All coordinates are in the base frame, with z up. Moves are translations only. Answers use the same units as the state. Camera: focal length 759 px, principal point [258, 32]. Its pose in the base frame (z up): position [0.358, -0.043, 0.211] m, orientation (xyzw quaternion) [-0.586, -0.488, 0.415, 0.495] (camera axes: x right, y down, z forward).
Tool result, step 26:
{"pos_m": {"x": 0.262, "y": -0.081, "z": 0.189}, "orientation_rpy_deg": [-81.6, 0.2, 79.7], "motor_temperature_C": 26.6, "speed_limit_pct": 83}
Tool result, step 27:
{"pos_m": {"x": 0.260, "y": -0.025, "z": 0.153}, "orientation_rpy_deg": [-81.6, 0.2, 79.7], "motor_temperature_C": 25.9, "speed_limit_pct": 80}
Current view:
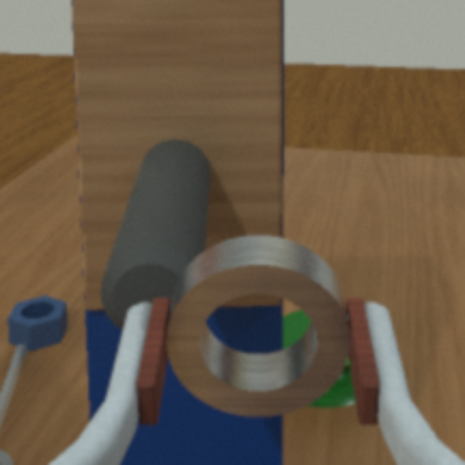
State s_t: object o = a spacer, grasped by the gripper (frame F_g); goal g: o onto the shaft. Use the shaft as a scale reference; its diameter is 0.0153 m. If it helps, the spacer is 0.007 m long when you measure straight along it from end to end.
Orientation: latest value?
[-81.6, 0.2, 79.7]

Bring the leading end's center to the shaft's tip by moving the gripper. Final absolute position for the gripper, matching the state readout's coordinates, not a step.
{"x": 0.254, "y": -0.040, "z": 0.153}
